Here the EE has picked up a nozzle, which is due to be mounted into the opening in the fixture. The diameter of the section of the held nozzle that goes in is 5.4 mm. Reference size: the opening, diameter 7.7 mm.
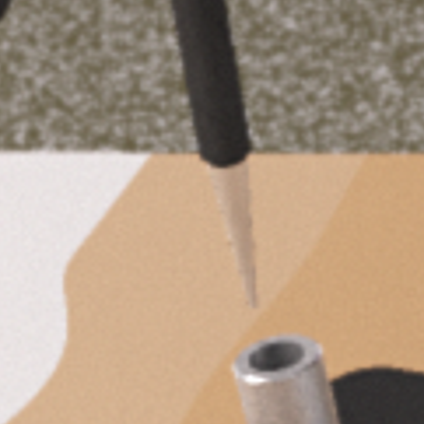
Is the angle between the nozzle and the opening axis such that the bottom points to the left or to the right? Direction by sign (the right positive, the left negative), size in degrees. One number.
-3.1

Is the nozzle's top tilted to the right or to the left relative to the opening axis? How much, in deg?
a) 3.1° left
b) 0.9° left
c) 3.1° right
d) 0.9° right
c

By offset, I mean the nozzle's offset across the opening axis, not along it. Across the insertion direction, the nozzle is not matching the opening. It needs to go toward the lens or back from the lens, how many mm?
Toward the lens, 11.6 mm.

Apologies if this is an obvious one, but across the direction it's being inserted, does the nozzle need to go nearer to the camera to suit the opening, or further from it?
nearer

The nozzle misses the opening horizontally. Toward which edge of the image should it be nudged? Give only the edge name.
right
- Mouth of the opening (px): (276, 356)
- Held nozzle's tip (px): (253, 307)
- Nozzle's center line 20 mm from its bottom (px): (230, 178)
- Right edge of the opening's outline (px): (305, 349)
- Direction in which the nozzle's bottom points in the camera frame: [0.04, 0.85, 0.53]
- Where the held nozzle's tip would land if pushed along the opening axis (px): (256, 318)
